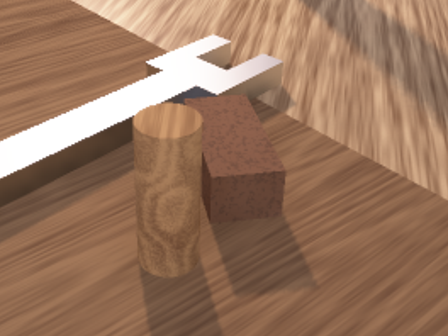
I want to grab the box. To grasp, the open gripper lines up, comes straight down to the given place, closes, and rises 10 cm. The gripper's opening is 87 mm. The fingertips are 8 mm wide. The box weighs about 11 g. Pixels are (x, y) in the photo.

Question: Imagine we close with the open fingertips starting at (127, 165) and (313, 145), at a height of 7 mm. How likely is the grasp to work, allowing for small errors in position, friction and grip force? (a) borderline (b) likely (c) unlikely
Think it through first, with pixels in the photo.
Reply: Way in: clear.
The fingers overlap it by 16 mm from their tips.
Width at the pads: 29 mm
Once gripped, the pads press on it head-on.
Weight: about 11 g
Center of mass: (229, 153), 5 mm horizontally from the middle of where it's gripped
The pads can hold that.
Answer: b
